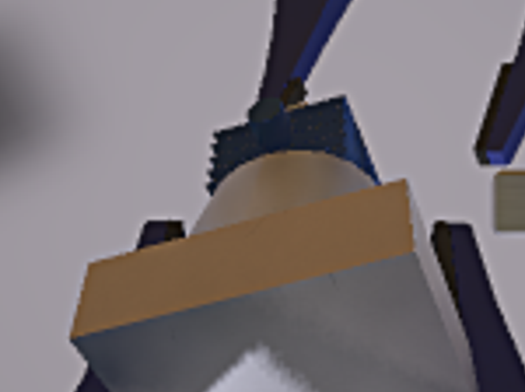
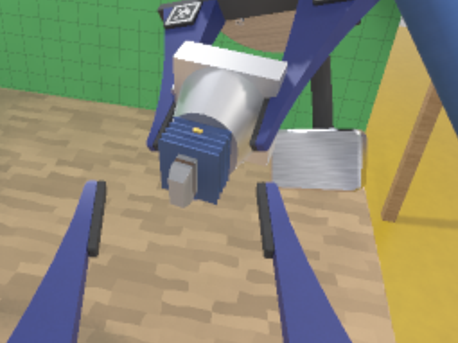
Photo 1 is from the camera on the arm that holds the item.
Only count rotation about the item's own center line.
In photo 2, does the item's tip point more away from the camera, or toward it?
Toward
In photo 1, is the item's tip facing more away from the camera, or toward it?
Away
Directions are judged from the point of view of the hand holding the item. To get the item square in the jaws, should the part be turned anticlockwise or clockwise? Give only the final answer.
Clockwise
